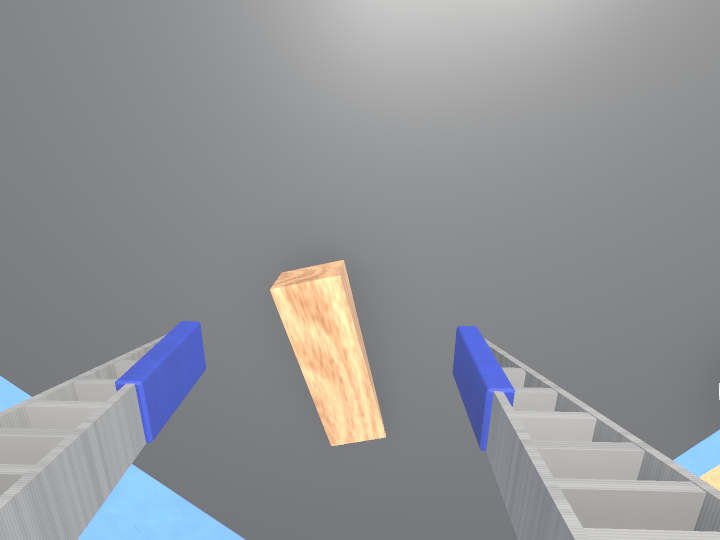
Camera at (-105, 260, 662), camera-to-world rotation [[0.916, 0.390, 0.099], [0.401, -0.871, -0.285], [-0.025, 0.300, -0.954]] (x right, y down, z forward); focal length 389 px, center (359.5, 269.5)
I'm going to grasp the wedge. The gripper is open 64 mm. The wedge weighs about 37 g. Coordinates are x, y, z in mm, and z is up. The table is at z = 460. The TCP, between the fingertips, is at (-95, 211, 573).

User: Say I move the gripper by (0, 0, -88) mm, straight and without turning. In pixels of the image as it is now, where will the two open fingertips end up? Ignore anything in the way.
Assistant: (280, 255) and (415, 257)

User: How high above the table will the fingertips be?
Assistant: 25 mm

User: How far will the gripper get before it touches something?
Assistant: All the way

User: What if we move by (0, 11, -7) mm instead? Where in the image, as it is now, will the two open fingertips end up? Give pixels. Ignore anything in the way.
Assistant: (226, 299) and (468, 303)

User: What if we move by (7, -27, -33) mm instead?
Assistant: (238, 370) and (416, 373)
